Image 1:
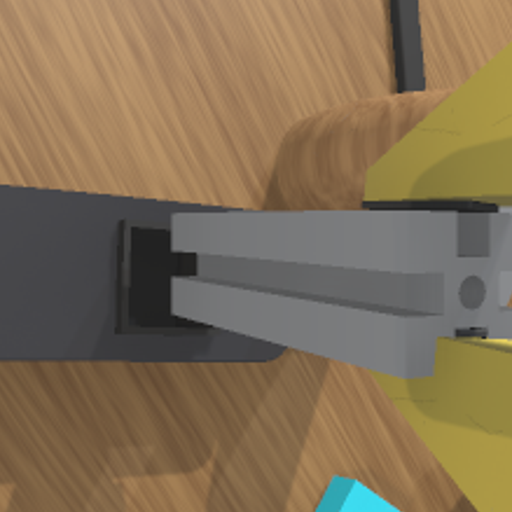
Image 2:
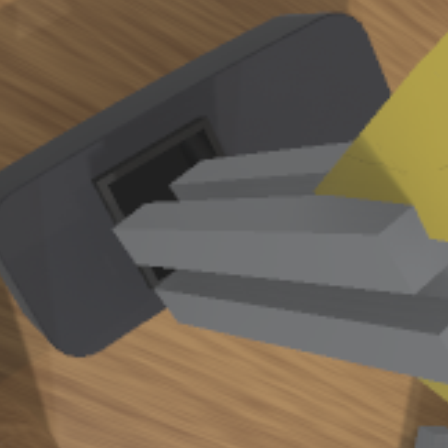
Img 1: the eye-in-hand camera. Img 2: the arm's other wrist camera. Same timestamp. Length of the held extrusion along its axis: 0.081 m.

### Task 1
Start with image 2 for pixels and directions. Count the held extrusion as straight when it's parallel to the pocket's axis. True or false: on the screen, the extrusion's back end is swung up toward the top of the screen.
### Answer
True
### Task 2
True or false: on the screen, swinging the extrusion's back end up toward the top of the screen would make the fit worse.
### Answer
True
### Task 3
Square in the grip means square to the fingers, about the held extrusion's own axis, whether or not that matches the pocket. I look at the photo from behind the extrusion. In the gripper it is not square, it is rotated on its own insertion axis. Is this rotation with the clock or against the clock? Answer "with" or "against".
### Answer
against
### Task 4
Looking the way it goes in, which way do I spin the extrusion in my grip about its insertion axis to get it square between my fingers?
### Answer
Clockwise
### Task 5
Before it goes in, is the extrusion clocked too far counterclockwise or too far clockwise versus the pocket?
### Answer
counterclockwise
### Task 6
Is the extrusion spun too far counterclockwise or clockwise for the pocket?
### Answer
Counterclockwise
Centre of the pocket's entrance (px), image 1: (173, 278)
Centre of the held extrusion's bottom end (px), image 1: (218, 262)
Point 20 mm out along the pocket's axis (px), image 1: (218, 273)
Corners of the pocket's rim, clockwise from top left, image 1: (131, 226), (217, 234), (215, 328), (128, 326)
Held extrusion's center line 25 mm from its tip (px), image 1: (271, 268)
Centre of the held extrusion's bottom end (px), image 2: (189, 241)
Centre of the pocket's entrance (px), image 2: (180, 204)
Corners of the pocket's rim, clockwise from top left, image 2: (107, 185), (204, 128), (249, 223), (158, 281)
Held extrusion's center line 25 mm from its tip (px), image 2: (252, 244)
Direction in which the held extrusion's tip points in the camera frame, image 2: [-0.57, -0.12, 0.81]
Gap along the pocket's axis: 11.3 mm
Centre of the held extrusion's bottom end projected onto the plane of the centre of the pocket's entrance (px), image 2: (167, 231)
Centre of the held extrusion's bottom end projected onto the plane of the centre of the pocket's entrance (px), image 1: (193, 266)
